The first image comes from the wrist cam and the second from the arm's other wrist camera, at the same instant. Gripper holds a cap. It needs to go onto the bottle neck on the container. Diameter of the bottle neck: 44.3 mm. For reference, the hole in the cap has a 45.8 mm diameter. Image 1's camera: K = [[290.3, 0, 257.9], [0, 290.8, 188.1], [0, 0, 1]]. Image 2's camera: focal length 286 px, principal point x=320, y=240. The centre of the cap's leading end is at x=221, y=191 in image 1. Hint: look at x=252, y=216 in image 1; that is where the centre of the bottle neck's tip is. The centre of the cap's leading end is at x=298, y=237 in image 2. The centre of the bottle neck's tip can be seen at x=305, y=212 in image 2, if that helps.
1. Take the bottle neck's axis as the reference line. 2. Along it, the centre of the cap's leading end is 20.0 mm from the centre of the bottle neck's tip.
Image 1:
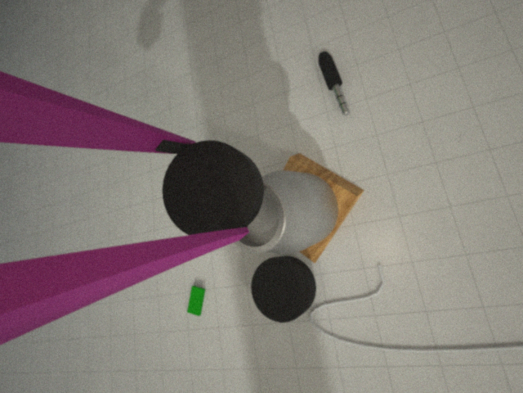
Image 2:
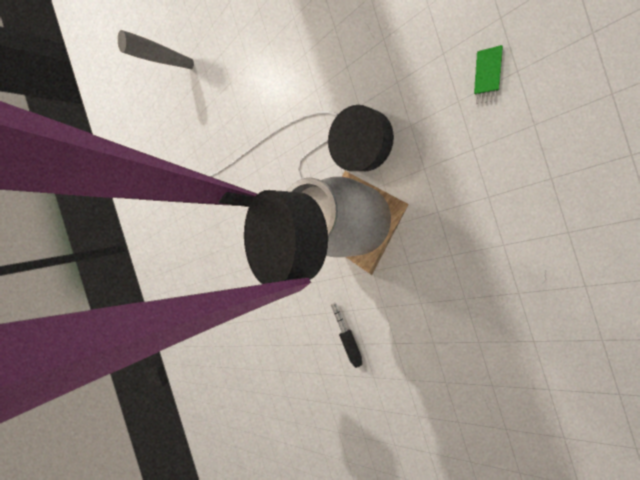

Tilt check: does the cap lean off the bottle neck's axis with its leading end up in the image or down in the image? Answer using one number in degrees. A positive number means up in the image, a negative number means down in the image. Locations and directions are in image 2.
4

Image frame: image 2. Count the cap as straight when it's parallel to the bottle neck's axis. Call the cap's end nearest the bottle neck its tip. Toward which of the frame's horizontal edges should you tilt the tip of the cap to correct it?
Toward the bottom edge

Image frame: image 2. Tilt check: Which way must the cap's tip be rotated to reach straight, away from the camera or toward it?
The tip must be rotated 18° away from the camera.

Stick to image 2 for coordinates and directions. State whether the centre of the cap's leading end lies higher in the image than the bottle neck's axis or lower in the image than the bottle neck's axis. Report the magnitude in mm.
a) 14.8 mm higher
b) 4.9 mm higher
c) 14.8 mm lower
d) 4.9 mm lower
c

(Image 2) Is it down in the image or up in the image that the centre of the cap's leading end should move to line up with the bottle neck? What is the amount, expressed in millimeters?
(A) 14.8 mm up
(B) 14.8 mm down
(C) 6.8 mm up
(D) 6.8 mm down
A

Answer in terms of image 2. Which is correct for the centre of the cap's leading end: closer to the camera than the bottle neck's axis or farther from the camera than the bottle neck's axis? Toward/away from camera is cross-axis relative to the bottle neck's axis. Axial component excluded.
Closer
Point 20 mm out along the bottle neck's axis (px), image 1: x=233, y=219
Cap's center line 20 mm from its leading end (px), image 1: x=207, y=189
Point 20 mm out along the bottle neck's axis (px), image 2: x=286, y=209
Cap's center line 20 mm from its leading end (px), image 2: x=266, y=238
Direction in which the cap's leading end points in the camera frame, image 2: [0.75, -0.05, 0.66]
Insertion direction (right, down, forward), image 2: [0.51, 0.00, 0.86]
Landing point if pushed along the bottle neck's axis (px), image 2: x=316, y=237
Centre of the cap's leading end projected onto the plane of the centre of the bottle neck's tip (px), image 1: x=241, y=190
